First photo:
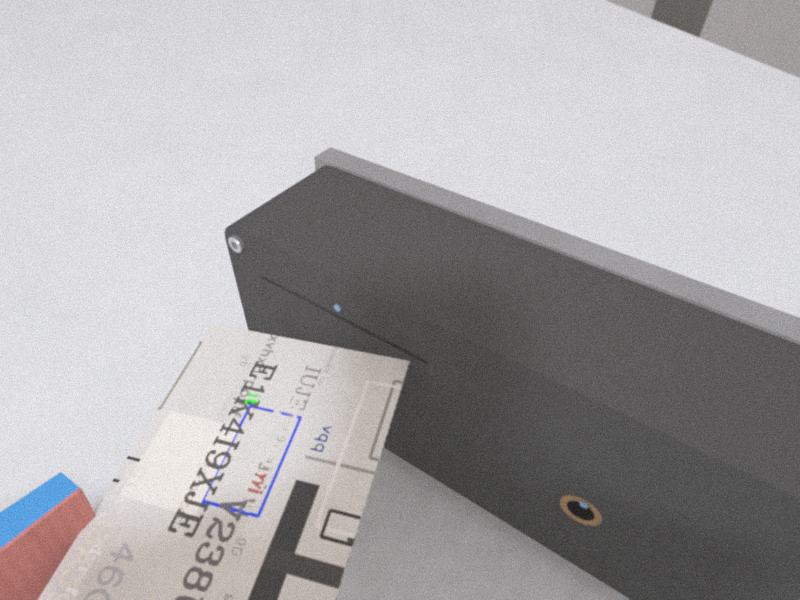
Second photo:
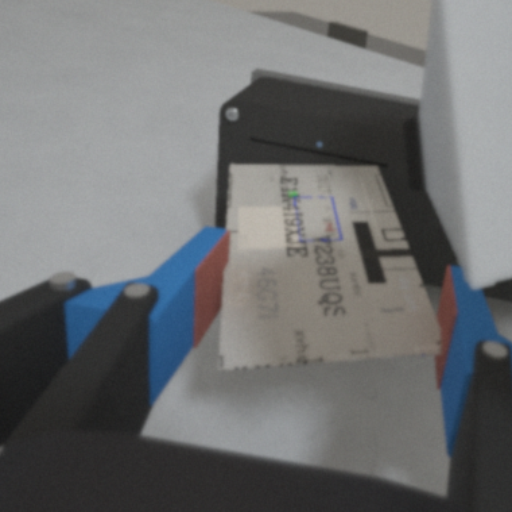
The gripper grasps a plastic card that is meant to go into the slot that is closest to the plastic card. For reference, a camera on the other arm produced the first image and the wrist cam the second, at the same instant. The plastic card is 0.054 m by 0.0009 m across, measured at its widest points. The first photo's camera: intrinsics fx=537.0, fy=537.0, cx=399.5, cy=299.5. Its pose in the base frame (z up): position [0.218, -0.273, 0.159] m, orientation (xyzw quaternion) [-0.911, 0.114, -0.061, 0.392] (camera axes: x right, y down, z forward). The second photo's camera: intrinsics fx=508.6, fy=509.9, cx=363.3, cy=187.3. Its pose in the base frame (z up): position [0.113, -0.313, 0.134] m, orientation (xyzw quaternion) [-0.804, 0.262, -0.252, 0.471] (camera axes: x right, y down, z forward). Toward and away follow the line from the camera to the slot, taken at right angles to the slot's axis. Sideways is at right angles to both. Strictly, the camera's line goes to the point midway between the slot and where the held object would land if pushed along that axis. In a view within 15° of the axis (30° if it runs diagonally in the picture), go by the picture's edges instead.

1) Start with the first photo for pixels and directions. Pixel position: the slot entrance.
(338, 316)
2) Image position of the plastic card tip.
(306, 341)
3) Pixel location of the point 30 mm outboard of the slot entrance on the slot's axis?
(255, 393)
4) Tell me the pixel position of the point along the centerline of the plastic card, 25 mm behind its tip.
(264, 429)
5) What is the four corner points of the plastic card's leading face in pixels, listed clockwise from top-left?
(215, 323), (403, 359), (404, 361), (216, 325)
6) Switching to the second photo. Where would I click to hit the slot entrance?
(318, 152)
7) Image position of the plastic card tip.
(305, 166)
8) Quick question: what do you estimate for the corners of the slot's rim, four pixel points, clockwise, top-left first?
(252, 138), (385, 164), (384, 167), (252, 141)
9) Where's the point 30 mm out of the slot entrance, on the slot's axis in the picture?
(300, 184)
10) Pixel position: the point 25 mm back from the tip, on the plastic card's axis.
(312, 206)
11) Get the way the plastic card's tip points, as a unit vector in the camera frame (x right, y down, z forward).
[-0.18, -0.56, 0.81]
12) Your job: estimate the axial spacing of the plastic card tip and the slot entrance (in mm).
10
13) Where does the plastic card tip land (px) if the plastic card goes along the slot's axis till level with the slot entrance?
(311, 156)
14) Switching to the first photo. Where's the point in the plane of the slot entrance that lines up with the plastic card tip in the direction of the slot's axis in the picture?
(331, 318)
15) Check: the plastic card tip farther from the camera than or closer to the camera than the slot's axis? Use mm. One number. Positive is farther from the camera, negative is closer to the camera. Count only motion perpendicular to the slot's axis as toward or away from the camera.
+3
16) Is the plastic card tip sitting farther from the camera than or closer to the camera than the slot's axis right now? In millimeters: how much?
3 mm farther
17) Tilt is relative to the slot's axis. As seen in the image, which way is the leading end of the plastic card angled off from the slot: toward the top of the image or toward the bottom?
top
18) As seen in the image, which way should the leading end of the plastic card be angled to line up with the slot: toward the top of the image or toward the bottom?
bottom
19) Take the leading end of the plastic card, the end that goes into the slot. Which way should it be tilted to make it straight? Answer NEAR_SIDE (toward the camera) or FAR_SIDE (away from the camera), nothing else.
NEAR_SIDE
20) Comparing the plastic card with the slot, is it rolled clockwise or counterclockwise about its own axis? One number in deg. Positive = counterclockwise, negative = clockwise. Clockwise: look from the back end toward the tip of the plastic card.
+2
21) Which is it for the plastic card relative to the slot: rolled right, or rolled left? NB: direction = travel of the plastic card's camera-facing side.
Left
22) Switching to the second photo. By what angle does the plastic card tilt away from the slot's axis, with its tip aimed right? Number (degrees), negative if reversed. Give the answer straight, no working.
-20
